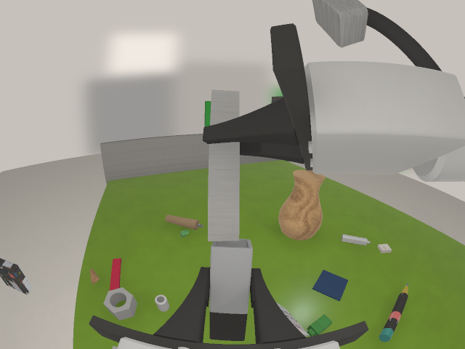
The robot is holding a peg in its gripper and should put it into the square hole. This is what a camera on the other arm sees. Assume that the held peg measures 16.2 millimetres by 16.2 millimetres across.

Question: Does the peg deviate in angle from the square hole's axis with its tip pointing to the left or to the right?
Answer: right
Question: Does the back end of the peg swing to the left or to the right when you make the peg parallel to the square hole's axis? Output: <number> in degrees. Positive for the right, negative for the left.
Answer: 2
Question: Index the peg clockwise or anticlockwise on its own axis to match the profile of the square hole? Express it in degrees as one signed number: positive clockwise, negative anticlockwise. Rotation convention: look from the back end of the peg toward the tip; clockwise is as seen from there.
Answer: 8
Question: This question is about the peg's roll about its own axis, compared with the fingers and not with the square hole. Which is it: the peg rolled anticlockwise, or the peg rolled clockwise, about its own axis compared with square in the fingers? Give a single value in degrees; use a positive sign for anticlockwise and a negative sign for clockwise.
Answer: 32
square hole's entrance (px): [232, 242]
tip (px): [222, 237]
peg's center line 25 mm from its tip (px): [222, 193]
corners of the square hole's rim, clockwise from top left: [218, 238], [246, 239], [248, 247], [214, 245]
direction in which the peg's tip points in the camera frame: [-0.01, 0.99, -0.11]
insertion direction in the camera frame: [-0.05, 0.99, -0.11]
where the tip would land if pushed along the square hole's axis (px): [222, 241]
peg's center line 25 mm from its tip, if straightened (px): [224, 193]
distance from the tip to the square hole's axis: 5.7 mm
